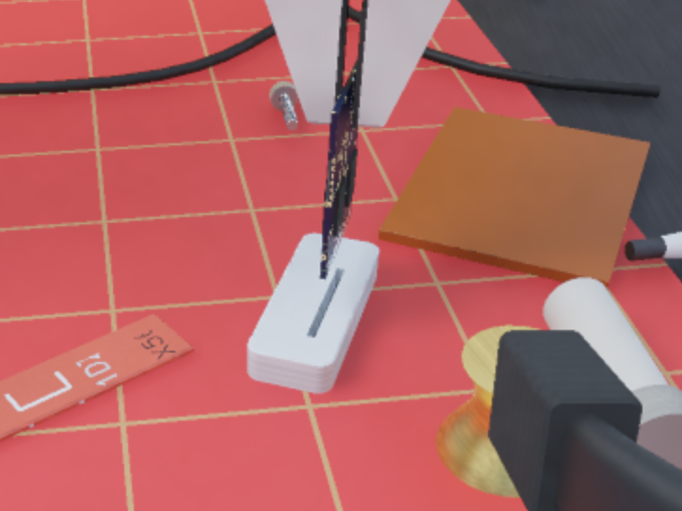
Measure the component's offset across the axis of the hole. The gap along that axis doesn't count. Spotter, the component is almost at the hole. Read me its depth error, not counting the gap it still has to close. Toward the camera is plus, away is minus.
-8 mm
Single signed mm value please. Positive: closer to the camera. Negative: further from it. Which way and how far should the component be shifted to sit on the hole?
8
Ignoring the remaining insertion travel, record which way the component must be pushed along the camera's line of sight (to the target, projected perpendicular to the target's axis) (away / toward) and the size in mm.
Toward, 8 mm
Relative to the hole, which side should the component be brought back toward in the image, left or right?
Left
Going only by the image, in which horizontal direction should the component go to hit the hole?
Leftward
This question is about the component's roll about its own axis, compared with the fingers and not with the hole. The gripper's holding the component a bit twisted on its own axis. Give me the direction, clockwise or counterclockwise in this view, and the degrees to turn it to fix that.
Counterclockwise, 8°
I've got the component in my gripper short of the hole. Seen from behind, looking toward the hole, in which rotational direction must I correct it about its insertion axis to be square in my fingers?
Counter-clockwise
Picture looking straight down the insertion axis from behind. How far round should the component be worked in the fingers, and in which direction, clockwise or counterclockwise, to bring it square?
8° counterclockwise
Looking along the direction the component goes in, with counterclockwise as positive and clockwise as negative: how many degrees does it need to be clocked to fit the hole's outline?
-2°
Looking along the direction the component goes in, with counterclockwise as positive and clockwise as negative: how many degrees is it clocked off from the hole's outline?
2°
